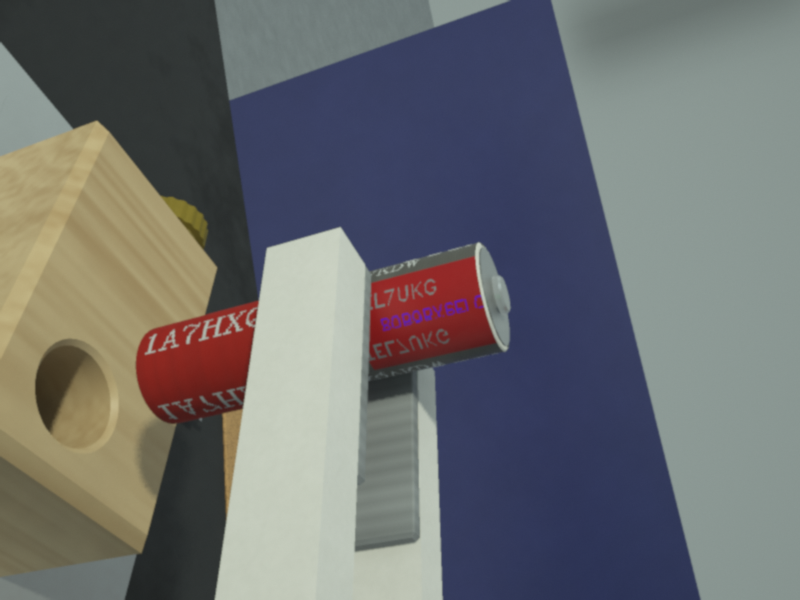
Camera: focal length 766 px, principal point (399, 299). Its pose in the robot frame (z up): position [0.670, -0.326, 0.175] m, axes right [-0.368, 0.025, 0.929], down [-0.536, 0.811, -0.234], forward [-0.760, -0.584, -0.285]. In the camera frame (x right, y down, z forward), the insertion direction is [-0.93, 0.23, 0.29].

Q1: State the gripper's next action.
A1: It's lined up and straight, so push it straight in.
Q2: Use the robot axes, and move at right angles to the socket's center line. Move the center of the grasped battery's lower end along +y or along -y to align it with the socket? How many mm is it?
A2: 0.3 mm -y
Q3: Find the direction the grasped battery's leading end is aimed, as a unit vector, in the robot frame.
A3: [0.00, 0.00, -1.00]
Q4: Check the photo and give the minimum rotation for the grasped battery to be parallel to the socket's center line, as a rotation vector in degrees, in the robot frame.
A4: [0, 0, 0]
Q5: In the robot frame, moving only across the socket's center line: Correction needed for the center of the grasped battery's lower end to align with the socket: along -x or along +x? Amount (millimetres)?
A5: 0.0 mm
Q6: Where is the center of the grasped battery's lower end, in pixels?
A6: (165, 375)
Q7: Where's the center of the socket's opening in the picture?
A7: (79, 395)
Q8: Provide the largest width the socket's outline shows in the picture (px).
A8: 105
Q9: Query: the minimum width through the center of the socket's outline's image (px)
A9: 73
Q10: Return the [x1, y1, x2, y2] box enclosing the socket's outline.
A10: [39, 344, 115, 447]
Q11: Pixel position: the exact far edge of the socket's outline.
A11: (113, 387)
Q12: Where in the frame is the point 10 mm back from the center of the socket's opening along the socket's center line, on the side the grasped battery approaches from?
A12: (134, 381)
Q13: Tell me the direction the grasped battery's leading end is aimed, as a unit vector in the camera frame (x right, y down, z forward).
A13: [-0.93, 0.23, 0.29]
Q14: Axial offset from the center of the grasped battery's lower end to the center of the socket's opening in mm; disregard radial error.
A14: 15.6 mm
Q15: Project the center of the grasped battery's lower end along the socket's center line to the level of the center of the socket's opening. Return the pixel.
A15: (79, 396)
